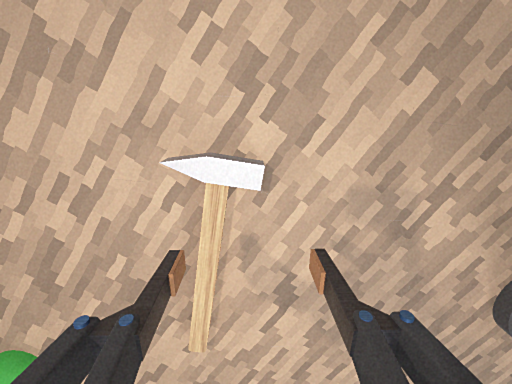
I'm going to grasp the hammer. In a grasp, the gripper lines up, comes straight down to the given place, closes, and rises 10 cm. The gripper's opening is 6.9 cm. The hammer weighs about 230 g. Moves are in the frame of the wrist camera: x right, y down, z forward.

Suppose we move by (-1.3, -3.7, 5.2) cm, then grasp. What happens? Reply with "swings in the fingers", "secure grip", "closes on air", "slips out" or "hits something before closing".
closes on air

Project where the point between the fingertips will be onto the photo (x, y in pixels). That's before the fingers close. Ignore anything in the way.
(233, 192)

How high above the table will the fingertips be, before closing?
2.4 cm
